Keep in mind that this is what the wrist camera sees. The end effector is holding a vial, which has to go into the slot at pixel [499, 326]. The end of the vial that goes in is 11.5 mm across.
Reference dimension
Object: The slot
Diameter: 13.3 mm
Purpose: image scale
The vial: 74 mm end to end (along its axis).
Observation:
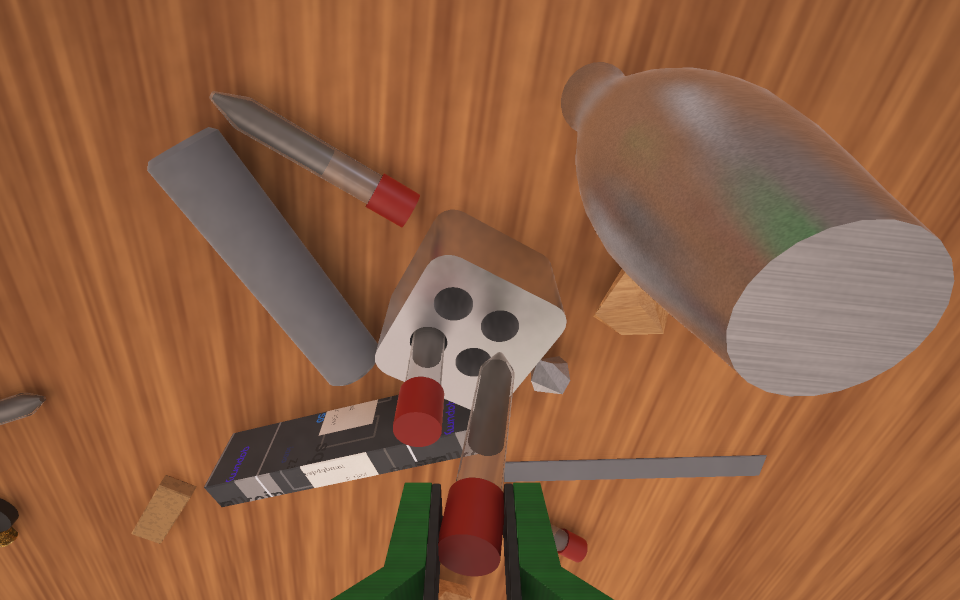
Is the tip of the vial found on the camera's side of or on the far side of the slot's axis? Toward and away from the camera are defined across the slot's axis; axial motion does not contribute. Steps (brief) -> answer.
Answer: Leading end at [499, 355], slot at [499, 326]
Gap along the axis ≈ 7.0 mm
Pushed straight in, it lands at [498, 343]
Its miss has a component of 16.6 px away from the camera
Scale that way ≈ 2.32 px/mm
Offset = 16.6 / 2.32 = 7.2 mm
Answer: far side
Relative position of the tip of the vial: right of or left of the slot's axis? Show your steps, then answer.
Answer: Leading end at [499, 355], slot at [499, 326]
Gap along the axis ≈ 7.0 mm
Pushed straight in, it lands at [498, 343]
Its miss has a component of 2.3 px left
Scale that way ≈ 2.87 px/mm
Offset = 2.3 / 2.87 = 0.8 mm
Answer: left
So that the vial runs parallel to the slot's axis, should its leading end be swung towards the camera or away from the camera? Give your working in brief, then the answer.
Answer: If it were straight, the vial would be seen about 38° from end-on
It's seen about 35° from end-on
Its back end leans 38 - 35 = 3° towards the camera, so its leading end points away from the camera
Answer: towards
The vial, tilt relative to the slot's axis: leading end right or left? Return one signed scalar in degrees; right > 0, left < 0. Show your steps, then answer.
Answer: Leading end at [499, 355]
50 mm back along its center line: [481, 468]
If it were straight, that would be at [508, 477]
The difference has a component of 25.7 px left
At about 3.92 px/mm, that's 25.7 / 3.92 = 6.6 mm
Its back end leans asin(6.6 / 50) = 8° that way, so its leading end points right
Answer: 8
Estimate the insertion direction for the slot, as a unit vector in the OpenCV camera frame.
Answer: [0.00, -0.53, 0.85]
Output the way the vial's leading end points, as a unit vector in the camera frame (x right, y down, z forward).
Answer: [0.14, -0.47, 0.87]
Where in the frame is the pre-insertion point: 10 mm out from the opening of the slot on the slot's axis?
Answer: [501, 343]
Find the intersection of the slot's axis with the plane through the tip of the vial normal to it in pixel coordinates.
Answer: [500, 338]
